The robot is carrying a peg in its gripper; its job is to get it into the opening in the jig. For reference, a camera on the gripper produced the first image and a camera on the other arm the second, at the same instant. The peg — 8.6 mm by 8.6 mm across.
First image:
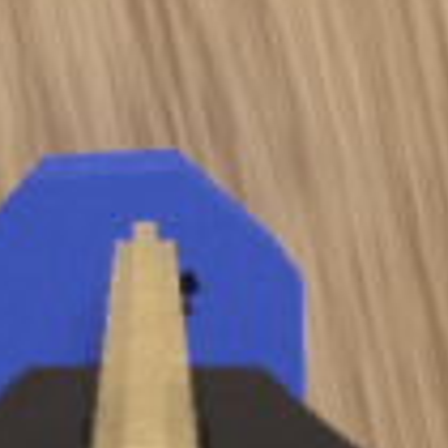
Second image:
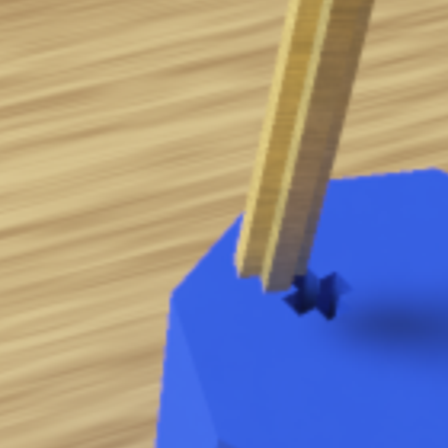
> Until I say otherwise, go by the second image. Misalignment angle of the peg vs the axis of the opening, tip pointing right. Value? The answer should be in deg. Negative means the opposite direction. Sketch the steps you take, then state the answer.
Tip at (269,270)
30 mm back along its center line: (311,87)
If it were straight, that would be at (297,86)
The difference has a component of 13.8 px right
At about 8.74 px/mm, that's 13.8 / 8.74 = 1.6 mm
Its tail end leans asin(1.6 / 30) = 3° that way, so its tip points left
So: -3

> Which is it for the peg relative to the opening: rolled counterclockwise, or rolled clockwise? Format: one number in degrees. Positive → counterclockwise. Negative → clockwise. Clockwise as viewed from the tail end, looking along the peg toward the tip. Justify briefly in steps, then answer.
Across its tip, its midline runs from (240,271) to (298,268)
Matched to the opening, that would run from (245,280) to (292,259)
So it's rolled about 26° clockwise
So: -26

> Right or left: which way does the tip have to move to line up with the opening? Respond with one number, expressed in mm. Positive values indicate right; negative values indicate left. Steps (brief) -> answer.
Tip at (269,270), opening at (318,293)
Gap along the axis ≈ 9.4 mm
Pushed straight in, it lands at (261,320)
Its miss has a component of 51.4 px left
Scale that way ≈ 7.67 px/mm
Offset = 51.4 / 7.67 = 6.7 mm
So: +6.7

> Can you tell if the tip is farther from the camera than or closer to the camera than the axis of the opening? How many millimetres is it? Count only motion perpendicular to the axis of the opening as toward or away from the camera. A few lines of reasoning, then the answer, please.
The second image: tip at (269,270), opening at (318,293)
The first image: tip at (145,250), opening at (169,292)
Let g be the gap along the axis, d the offset away from the second image's camera, and s the offset to the right in the second image
s ≈ -6.7 mm
In the second image it looks 1.9 mm out along the axis: 0.7 g + 0.71 d + 0.01 s = 1.9
In the first image it looks -2.8 mm across the axis (right is positive): 0.89 d - 0.46 s = -2.8
Solving: g = 9.5 mm, d = -6.6 mm
So: 6.6 mm closer
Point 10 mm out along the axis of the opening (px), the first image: (171,307)
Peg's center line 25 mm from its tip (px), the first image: (145,295)
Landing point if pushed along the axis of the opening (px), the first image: (144,239)

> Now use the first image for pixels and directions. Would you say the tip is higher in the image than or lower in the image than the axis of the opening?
Higher
